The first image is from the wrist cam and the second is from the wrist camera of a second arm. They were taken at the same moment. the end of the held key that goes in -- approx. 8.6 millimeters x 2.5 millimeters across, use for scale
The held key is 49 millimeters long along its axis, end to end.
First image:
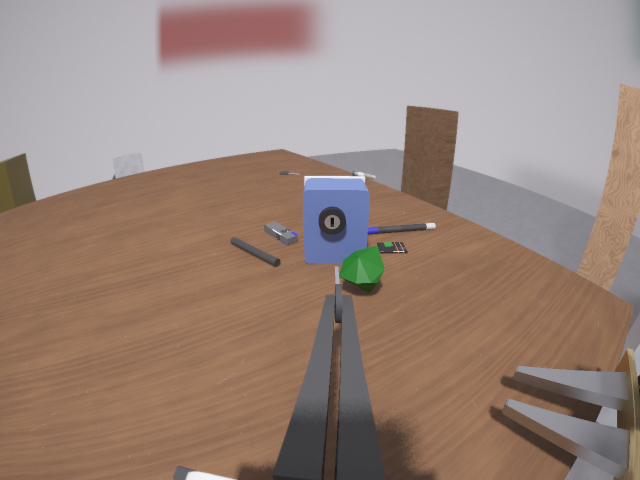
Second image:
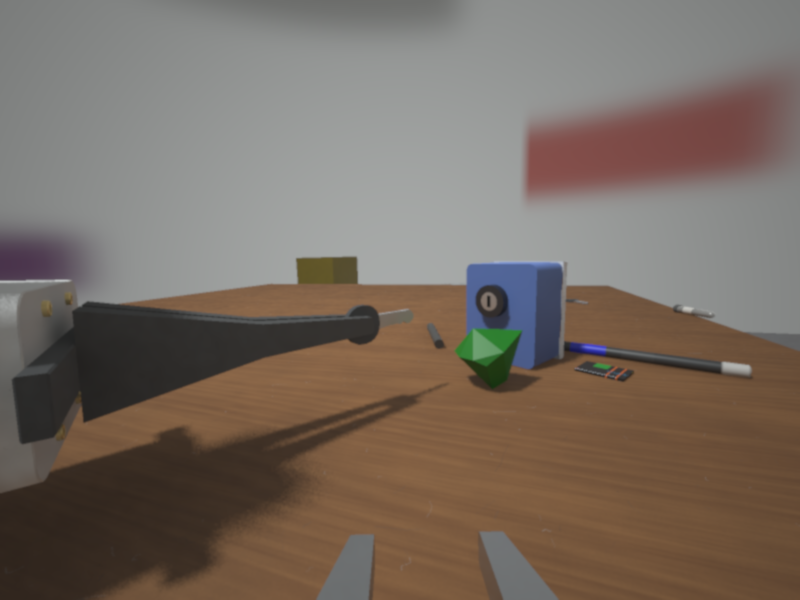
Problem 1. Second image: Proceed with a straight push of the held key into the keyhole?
Yes. It's lined up and straight, so slide it straight in.
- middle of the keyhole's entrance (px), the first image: (332, 222)
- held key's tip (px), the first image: (336, 269)
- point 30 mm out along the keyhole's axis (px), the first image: (333, 236)
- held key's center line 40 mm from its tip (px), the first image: (338, 305)
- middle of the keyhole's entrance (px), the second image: (488, 301)
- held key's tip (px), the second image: (412, 315)
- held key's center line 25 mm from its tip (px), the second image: (380, 321)
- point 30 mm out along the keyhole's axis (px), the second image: (465, 305)
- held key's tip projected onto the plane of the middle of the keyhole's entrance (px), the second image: (489, 301)
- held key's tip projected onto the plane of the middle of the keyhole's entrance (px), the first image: (332, 222)
